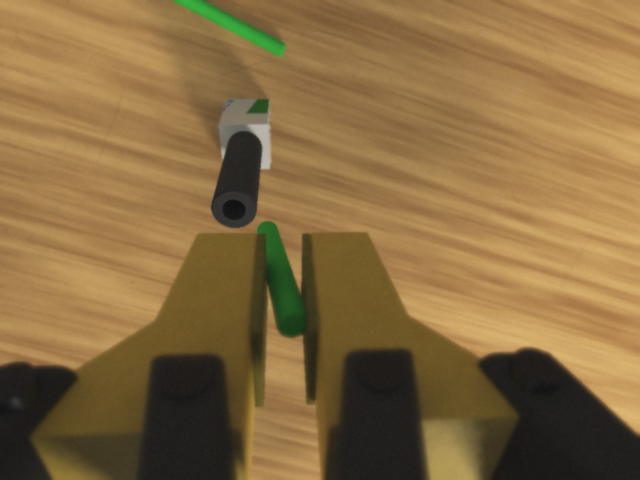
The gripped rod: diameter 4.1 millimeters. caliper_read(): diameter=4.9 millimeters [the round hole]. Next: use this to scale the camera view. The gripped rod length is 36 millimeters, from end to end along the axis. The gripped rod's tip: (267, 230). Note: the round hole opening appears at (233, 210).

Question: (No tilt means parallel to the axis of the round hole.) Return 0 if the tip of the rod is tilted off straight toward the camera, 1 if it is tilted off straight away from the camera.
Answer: 1
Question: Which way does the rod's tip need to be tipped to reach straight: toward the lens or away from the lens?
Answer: Toward the lens, by 14.5°.
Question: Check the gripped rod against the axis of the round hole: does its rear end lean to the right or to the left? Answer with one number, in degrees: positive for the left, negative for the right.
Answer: -4.9
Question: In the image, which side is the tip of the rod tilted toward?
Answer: Left
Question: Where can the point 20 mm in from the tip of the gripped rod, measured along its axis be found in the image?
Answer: (278, 271)
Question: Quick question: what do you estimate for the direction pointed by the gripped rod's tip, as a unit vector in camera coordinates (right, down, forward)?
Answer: [-0.20, -0.34, 0.92]
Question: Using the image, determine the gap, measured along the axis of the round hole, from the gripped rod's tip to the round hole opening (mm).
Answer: 7.4 mm
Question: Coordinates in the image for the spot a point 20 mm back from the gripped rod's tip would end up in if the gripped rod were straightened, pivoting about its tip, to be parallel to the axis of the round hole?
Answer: (263, 298)
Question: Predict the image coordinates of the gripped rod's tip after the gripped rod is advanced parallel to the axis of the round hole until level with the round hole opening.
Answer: (268, 211)
